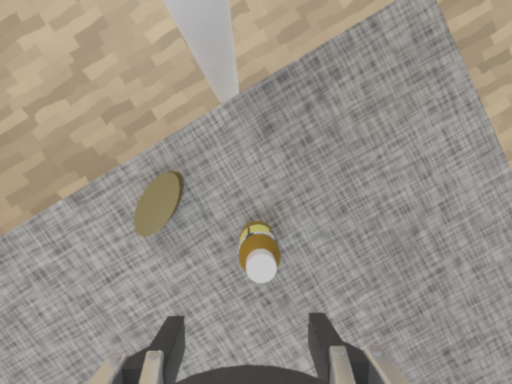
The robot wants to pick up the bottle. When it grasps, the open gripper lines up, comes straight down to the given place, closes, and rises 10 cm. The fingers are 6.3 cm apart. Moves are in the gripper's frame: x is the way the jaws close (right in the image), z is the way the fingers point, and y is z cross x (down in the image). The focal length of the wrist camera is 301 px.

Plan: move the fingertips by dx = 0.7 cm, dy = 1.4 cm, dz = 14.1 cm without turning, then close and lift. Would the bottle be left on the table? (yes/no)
no

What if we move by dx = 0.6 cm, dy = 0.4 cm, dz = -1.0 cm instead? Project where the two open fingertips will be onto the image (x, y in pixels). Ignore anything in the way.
(194, 351) and (324, 348)

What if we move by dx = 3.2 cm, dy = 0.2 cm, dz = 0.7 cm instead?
(248, 326) and (364, 323)
